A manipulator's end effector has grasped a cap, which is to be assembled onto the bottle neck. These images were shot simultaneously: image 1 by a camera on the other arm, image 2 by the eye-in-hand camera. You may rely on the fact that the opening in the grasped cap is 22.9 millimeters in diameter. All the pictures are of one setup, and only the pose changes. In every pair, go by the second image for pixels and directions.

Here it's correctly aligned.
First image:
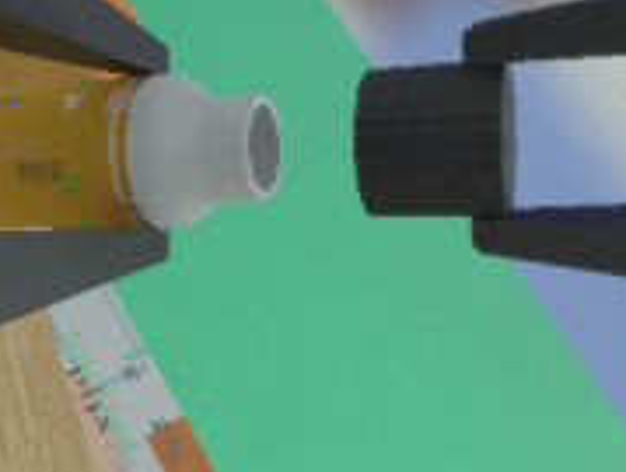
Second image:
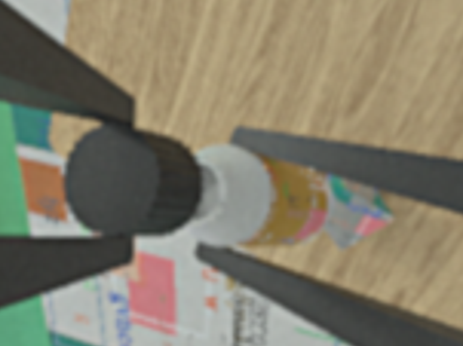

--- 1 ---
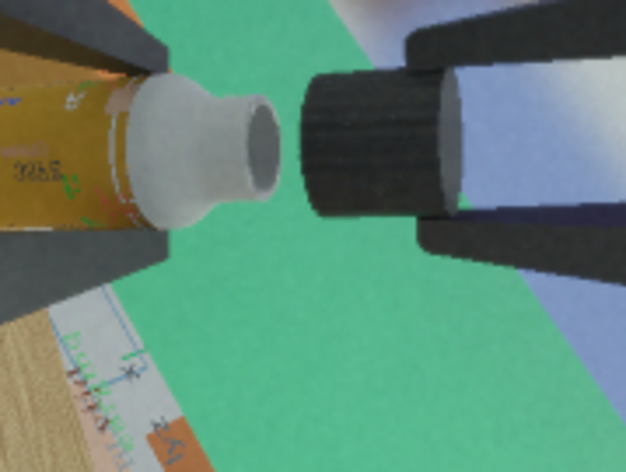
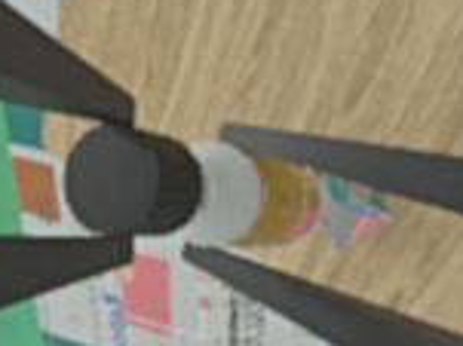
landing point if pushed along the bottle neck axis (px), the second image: (177, 189)

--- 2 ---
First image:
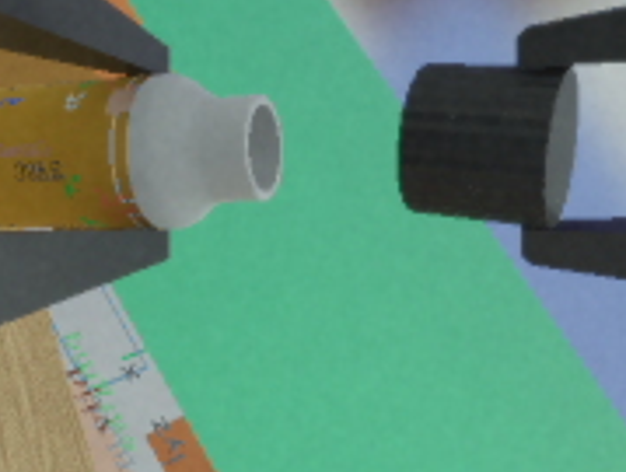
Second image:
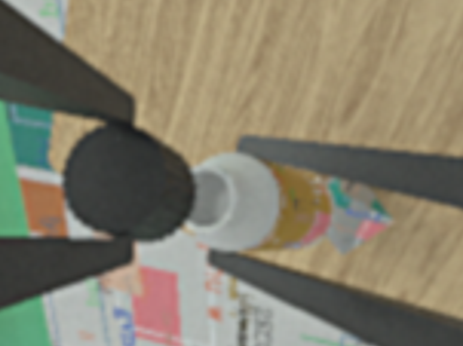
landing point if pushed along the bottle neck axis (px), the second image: (196, 199)
